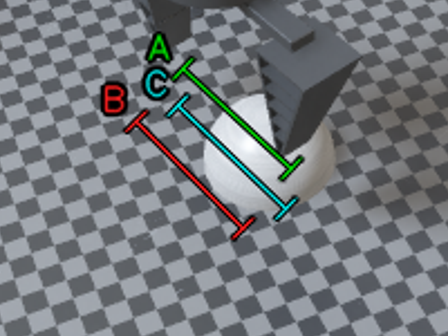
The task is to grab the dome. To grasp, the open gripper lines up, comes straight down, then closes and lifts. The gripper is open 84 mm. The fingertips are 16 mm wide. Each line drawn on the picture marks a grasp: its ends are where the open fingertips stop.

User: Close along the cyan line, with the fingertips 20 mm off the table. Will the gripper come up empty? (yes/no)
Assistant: yes
